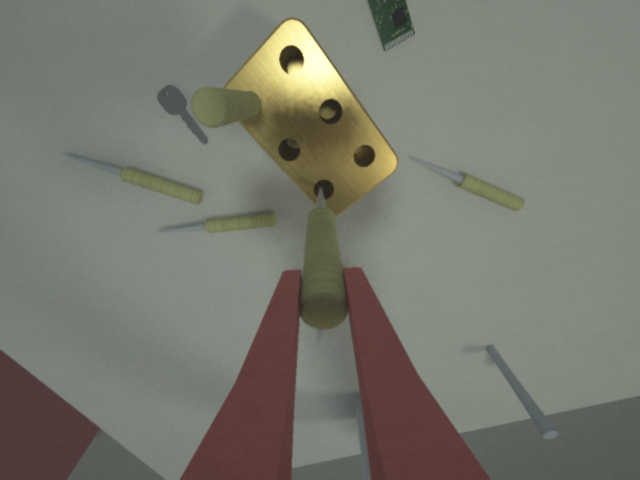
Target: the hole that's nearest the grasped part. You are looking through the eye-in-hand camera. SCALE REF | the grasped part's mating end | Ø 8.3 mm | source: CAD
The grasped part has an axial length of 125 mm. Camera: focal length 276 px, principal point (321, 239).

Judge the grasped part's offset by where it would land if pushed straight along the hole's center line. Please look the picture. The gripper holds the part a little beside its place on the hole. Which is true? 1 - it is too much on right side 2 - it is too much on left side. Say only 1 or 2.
2
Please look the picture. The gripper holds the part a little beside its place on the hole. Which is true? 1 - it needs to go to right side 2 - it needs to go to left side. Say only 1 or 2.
1
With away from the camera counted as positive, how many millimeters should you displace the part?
2 mm
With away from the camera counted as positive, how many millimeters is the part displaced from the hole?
-2 mm
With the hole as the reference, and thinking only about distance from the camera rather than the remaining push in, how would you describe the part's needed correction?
Further from the camera
